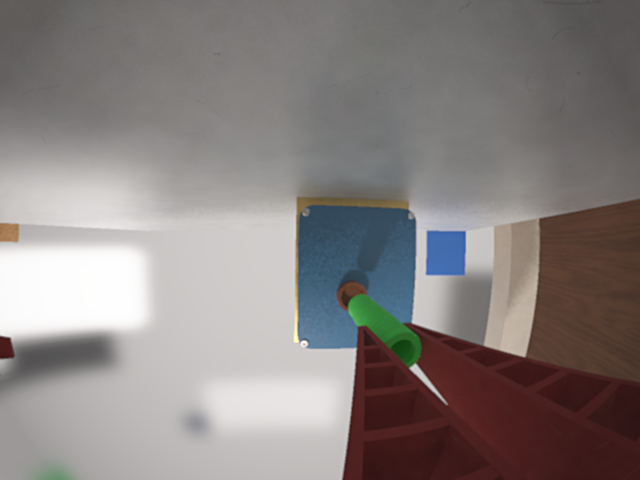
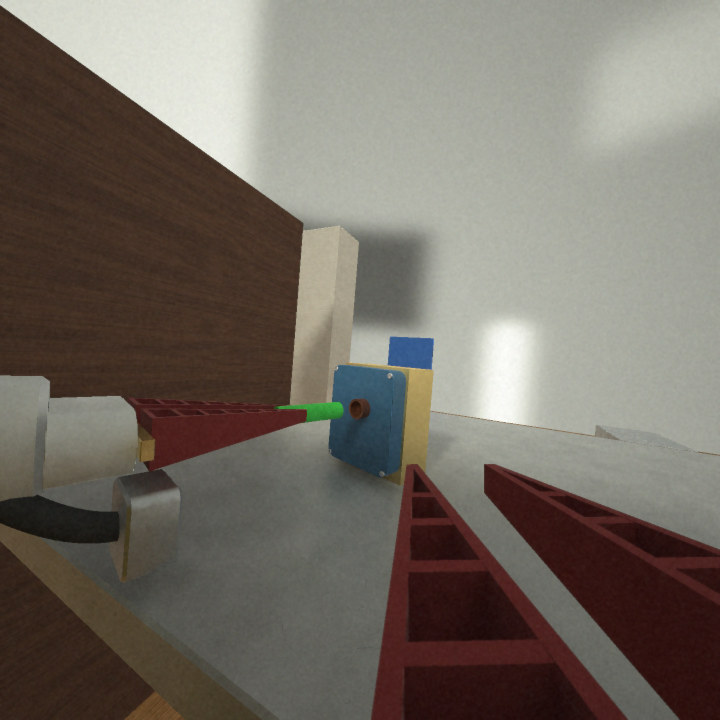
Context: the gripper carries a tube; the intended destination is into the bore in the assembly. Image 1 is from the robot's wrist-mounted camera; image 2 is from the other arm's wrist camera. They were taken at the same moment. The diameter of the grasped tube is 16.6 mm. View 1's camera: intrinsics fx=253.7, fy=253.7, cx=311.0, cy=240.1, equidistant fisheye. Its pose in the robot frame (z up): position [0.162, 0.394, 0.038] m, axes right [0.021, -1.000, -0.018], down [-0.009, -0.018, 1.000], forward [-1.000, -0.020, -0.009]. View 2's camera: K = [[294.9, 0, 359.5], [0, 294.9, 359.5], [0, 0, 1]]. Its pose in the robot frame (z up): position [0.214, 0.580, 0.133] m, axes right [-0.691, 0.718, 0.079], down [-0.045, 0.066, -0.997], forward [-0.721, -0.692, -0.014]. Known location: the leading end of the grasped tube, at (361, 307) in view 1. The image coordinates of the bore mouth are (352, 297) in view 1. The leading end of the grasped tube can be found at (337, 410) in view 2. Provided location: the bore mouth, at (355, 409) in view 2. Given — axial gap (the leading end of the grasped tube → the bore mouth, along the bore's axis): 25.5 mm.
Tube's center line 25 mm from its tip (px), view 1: (371, 318)
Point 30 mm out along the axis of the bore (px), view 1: (362, 307)
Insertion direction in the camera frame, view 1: [-0.03, 0.01, 1.00]
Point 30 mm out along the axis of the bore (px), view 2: (334, 411)
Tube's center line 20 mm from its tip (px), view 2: (322, 411)
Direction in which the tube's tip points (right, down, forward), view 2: [0.69, 0.05, 0.72]
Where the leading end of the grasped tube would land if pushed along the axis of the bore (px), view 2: (355, 408)
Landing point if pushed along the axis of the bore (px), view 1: (353, 298)

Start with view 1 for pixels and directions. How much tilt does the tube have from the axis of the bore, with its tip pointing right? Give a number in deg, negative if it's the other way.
0.0

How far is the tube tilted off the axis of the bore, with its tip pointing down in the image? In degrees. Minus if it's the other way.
0.0
